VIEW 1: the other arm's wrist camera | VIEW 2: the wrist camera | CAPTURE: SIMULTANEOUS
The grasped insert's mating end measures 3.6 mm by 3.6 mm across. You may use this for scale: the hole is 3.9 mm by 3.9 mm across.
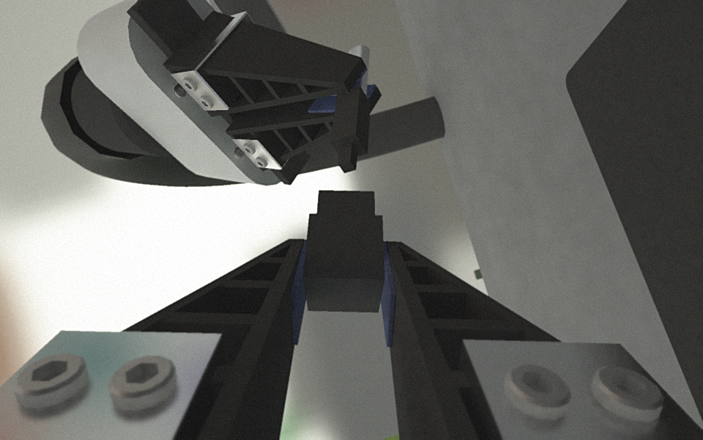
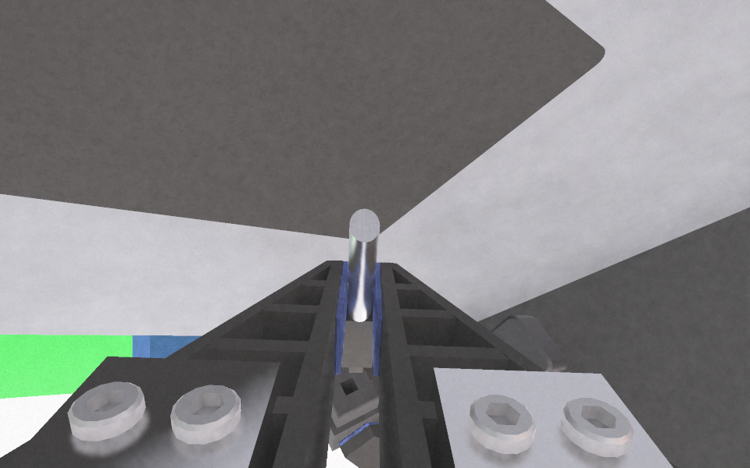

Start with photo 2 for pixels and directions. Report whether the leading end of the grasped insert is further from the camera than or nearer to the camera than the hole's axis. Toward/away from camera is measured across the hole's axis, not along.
Further
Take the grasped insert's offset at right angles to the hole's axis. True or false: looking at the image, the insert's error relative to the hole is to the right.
True
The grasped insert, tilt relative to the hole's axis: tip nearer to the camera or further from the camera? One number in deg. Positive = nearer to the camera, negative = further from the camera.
2
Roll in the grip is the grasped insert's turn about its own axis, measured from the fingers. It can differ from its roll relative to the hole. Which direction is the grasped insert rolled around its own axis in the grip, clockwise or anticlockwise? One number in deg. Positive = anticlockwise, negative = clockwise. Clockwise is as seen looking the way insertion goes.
2
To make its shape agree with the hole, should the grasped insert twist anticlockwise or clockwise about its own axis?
Anticlockwise
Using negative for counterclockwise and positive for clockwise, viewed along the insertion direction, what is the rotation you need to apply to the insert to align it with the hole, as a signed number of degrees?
-28°
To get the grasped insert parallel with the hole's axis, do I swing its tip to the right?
No
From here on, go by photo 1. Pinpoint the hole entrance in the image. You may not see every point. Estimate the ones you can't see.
(346, 206)
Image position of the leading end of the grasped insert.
(347, 167)
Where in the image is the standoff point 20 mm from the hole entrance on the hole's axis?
(347, 148)
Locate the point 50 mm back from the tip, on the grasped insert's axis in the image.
(358, 59)
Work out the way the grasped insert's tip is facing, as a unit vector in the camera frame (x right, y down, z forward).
[-0.07, 0.79, -0.61]
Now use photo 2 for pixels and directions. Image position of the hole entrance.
(349, 386)
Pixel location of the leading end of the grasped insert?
(355, 366)
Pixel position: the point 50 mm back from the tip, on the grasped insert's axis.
(363, 239)
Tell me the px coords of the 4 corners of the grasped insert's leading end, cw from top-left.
(349, 360), (362, 360), (362, 373), (348, 373)
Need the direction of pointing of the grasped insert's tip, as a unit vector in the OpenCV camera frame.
[-0.06, 0.67, 0.74]
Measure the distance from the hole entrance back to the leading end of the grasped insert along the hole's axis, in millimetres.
12.0 mm
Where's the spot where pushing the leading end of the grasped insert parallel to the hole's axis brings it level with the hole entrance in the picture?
(352, 384)
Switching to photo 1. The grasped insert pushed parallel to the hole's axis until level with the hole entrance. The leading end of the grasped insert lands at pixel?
(346, 203)
